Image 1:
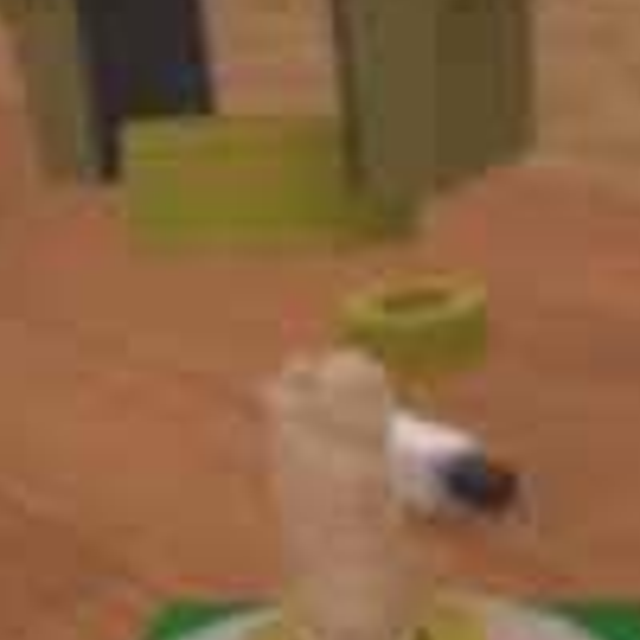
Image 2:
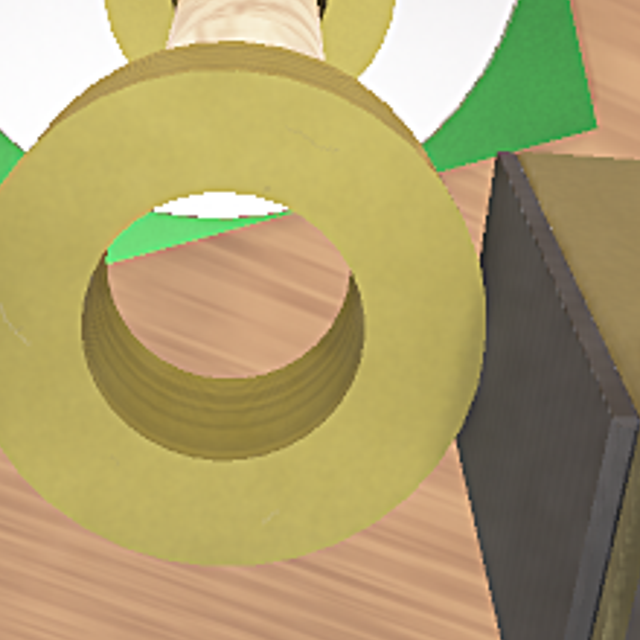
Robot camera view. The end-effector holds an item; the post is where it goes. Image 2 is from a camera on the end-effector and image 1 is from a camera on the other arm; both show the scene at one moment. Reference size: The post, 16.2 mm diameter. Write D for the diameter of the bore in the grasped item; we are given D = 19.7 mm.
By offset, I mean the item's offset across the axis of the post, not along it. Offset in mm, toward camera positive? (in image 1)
5.1 mm
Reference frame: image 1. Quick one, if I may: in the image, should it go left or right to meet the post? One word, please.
right
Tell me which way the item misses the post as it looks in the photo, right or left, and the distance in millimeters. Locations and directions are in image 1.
Left, 4.1 millimeters
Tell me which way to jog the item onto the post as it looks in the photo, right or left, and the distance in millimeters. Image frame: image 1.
Right, 4.1 millimeters
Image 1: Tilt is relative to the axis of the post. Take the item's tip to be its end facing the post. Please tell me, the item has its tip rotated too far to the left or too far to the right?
Too far to the left.
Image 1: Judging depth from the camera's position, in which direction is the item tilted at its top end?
Away from the camera's position
